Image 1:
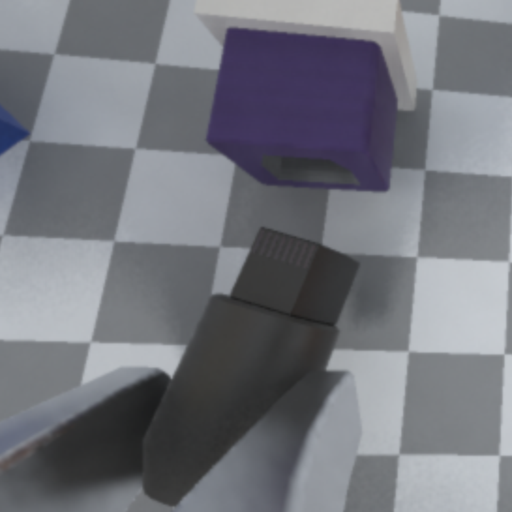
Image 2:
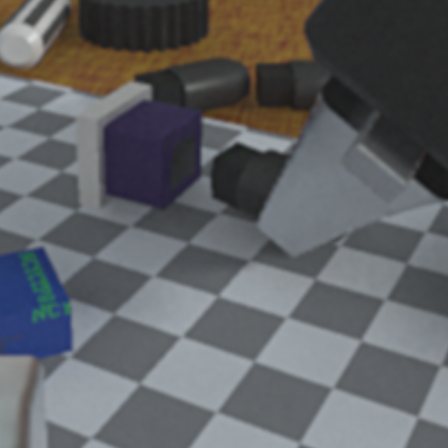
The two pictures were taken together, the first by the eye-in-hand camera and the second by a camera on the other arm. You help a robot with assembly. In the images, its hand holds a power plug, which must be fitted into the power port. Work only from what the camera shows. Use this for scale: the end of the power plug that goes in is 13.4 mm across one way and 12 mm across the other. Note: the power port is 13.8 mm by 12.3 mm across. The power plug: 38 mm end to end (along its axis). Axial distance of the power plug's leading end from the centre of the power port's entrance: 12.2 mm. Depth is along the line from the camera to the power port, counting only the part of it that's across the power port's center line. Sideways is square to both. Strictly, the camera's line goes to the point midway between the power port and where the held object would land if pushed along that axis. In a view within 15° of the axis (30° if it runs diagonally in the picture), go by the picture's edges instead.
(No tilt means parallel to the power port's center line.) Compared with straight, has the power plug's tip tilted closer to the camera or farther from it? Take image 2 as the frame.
Farther from the camera.

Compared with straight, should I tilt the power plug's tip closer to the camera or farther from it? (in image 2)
Closer to the camera.

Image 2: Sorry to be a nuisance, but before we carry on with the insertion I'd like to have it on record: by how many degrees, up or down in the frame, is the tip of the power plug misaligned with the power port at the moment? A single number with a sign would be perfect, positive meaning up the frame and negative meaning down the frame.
+7°

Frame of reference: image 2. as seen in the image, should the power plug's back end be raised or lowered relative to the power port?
it should be raised.

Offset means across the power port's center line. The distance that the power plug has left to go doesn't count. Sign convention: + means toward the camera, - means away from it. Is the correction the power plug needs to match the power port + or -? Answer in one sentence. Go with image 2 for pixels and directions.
The correction is +.

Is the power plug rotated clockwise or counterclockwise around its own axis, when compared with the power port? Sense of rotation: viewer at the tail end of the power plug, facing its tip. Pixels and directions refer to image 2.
counterclockwise

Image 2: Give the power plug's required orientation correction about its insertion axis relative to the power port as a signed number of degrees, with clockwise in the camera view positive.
8°
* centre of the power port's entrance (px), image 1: (308, 170)
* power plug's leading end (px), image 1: (308, 243)
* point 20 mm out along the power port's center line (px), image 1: (292, 292)
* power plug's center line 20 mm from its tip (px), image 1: (255, 369)
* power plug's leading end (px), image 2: (226, 167)
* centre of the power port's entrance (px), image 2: (183, 159)
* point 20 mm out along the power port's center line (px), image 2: (250, 175)
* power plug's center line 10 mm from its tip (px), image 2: (255, 179)
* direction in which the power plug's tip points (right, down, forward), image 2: [-0.74, -0.26, 0.62]
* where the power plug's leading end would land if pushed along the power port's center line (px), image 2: (185, 158)
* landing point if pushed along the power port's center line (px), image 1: (317, 171)

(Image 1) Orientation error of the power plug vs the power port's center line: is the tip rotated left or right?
right

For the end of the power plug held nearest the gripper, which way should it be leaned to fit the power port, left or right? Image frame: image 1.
right
